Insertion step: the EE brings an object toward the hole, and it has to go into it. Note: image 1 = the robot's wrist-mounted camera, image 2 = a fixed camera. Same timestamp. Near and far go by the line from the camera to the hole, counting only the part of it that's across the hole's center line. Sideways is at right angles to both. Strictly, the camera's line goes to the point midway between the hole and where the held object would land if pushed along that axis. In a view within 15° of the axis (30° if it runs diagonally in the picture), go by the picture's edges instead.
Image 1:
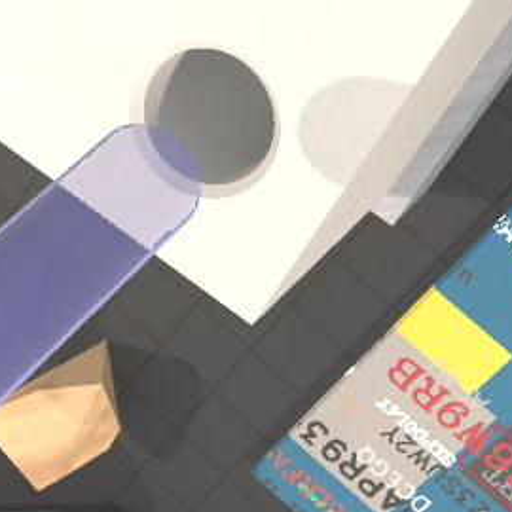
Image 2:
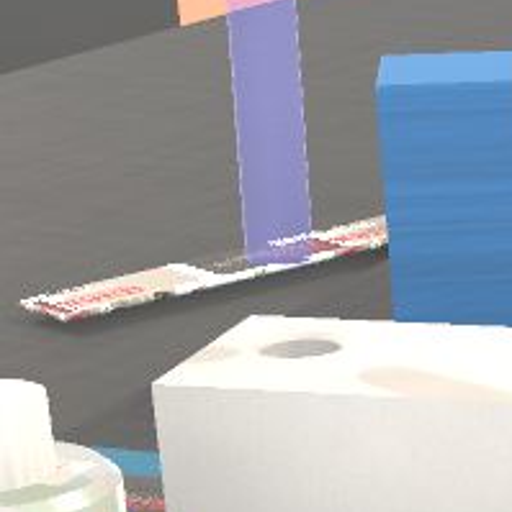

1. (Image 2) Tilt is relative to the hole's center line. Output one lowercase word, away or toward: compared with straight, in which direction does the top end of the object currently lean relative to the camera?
away
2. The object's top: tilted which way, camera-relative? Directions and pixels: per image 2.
Away from the camera.
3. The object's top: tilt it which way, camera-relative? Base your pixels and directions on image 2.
Toward the camera.
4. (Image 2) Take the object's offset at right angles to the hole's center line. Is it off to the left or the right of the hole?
left
